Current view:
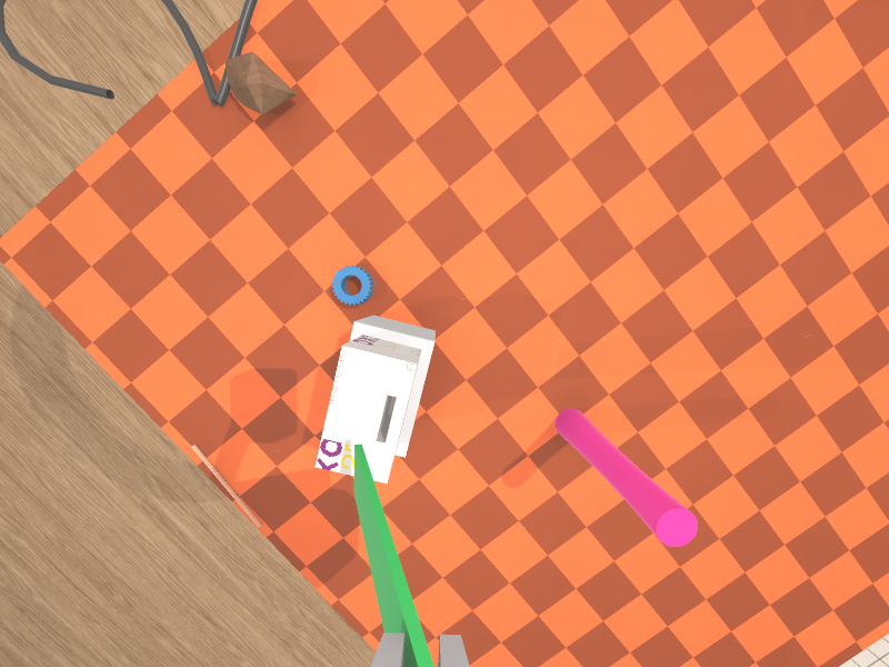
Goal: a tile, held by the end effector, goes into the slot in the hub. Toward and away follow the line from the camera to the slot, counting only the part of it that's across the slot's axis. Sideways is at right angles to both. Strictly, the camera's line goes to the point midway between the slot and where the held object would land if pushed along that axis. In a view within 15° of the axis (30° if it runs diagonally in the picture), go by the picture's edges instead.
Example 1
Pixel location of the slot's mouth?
(386, 419)

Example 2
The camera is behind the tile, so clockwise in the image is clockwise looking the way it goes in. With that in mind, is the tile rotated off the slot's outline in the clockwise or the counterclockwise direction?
It's rotated off in the counterclockwise direction.

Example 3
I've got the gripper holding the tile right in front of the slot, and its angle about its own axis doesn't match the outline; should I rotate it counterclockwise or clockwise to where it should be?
Rotate it 11° clockwise.

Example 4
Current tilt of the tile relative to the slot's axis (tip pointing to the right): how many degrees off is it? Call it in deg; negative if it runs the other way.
-21

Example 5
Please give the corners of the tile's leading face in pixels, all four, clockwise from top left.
(354, 444), (361, 443), (360, 491), (353, 492)

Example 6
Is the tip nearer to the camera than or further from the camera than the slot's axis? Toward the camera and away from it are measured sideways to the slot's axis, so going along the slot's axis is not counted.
further

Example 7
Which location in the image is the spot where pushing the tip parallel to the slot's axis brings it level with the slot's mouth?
(367, 446)

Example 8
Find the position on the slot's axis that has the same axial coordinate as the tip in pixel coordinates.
(378, 437)

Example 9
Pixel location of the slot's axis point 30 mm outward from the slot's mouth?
(373, 449)

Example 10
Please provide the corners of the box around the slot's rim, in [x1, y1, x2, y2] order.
[376, 395, 396, 443]

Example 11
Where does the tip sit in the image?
(357, 468)

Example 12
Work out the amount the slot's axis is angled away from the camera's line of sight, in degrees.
23
